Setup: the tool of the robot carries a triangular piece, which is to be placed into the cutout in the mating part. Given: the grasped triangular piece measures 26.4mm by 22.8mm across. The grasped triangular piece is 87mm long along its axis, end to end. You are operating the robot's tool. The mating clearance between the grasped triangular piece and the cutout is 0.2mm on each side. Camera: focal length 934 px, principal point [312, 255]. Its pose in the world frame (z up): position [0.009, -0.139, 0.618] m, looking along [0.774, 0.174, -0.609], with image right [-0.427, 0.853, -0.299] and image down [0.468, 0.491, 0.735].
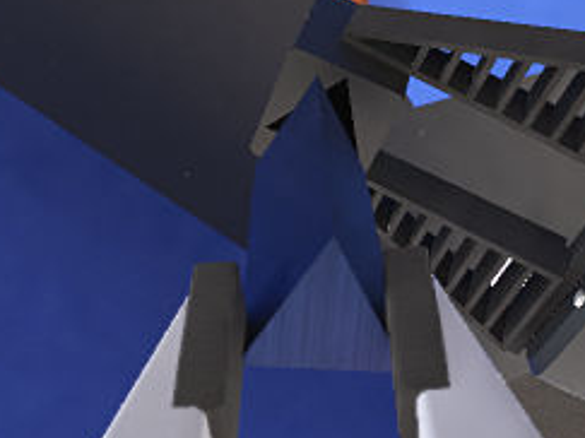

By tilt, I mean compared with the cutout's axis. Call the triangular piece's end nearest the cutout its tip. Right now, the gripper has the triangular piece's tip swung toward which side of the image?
Left
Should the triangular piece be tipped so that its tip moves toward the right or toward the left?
Its tip should move toward the right.
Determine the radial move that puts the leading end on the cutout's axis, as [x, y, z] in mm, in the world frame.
[4.9, 2.5, 0.9]
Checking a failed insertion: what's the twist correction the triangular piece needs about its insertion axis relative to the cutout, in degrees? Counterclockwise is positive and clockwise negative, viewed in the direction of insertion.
-18.3°
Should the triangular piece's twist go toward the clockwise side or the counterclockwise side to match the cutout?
clockwise
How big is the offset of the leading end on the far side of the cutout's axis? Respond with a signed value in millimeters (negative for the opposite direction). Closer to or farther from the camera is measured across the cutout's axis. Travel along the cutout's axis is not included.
-5.4
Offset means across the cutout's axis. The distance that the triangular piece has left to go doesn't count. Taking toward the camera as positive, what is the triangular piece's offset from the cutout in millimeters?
5.4 mm
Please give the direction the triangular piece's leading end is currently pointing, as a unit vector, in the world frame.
[0.50, -0.08, -0.86]
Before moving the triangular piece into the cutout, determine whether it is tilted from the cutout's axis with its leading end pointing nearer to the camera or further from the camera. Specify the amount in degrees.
Further, 17.9°
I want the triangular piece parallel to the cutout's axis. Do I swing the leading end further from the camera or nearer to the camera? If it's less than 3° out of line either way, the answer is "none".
Nearer
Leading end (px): [312, 138]
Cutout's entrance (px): [323, 125]
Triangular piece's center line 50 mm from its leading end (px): [318, 225]
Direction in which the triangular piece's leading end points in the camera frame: [-0.02, -0.44, 0.90]
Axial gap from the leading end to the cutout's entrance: 14.3 mm
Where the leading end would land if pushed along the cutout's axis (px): [324, 106]
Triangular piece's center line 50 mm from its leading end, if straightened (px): [258, 275]
